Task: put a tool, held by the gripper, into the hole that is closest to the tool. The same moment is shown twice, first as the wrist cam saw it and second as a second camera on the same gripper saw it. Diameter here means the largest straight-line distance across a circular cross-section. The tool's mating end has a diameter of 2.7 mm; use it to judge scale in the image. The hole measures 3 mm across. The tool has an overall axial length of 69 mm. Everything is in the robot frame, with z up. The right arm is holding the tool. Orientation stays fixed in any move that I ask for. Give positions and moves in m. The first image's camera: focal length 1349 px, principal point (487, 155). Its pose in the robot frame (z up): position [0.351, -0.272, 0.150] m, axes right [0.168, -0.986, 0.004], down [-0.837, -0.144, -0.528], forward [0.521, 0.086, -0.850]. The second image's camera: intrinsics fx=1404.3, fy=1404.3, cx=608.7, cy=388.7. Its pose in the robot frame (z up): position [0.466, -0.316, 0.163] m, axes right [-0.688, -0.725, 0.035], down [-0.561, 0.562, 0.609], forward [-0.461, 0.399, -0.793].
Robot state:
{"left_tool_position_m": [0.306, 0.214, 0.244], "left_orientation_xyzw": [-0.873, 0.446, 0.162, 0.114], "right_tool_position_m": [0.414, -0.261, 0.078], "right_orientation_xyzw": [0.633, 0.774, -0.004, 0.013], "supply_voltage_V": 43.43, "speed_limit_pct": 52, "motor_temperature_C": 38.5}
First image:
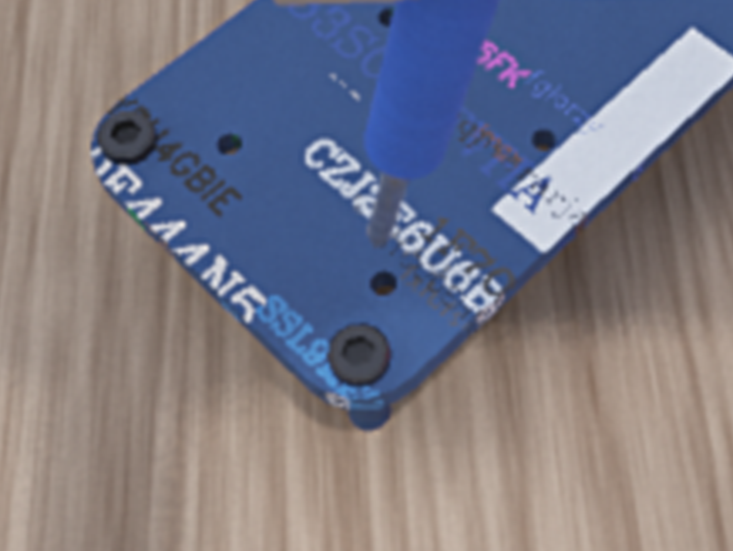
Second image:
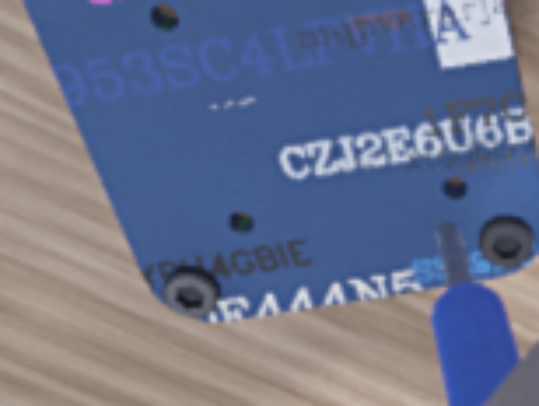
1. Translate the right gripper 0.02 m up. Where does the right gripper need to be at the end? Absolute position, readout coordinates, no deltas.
[0.414, -0.261, 0.098]

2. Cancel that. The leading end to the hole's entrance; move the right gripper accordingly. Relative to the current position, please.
[-0.001, -0.001, -0.007]
